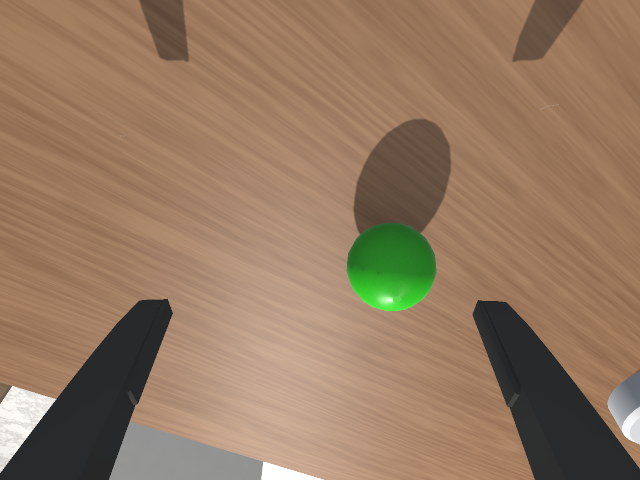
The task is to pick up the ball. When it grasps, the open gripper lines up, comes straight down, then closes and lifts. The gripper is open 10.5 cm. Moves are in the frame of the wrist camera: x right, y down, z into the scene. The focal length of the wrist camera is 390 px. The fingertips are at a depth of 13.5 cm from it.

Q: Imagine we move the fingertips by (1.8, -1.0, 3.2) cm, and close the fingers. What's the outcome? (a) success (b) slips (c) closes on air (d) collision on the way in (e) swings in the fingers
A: a

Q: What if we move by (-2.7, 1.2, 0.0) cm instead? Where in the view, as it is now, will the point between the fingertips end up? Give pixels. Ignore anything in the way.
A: (245, 341)

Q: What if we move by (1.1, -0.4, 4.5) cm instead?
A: (345, 280)
